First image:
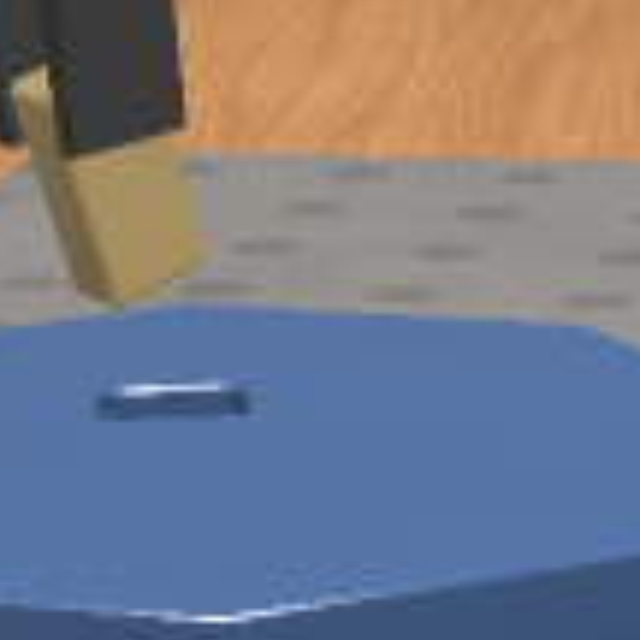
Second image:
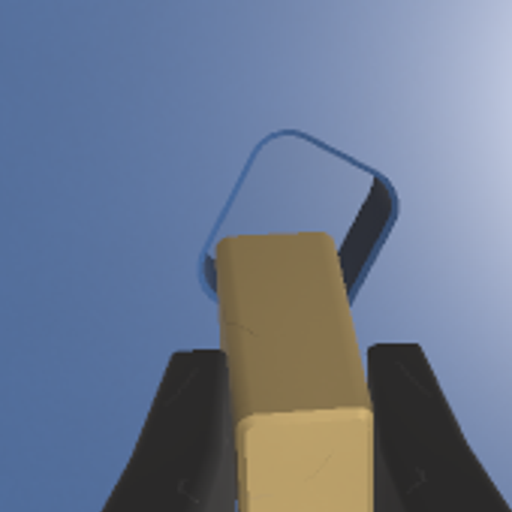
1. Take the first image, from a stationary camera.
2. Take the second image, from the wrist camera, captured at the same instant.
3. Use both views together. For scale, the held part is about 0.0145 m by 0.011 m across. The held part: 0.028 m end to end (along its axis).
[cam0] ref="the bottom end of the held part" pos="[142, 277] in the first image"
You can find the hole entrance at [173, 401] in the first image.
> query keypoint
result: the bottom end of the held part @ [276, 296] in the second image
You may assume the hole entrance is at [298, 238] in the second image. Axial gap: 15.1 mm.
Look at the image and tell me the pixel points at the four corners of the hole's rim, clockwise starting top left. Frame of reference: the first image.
[98, 389], [245, 383], [250, 413], [98, 419]
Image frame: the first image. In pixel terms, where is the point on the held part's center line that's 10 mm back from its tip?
[118, 203]
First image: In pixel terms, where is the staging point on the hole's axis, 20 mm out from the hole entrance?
[168, 239]
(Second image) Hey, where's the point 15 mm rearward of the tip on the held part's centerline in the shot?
[292, 391]
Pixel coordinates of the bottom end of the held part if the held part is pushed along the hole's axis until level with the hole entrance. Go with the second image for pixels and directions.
[266, 258]
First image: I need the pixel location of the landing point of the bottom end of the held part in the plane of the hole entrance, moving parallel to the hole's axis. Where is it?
[146, 398]
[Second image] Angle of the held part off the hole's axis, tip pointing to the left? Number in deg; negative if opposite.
+1
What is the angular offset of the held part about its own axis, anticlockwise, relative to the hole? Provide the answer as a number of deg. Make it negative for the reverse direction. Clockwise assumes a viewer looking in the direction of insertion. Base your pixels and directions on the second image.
+30
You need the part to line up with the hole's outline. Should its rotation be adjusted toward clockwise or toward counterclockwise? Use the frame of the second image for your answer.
It should be adjusted toward clockwise.
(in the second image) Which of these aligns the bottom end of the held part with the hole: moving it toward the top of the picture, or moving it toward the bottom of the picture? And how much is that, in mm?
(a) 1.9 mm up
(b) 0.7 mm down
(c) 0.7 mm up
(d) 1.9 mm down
a
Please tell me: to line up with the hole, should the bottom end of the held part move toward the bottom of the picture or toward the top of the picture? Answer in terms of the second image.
Up
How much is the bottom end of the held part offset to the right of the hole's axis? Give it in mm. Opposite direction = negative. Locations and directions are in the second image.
-3.3
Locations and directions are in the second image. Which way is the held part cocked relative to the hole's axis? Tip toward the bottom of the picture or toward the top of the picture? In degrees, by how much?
18 deg up
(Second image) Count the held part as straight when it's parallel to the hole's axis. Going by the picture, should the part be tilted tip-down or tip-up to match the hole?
tip-down
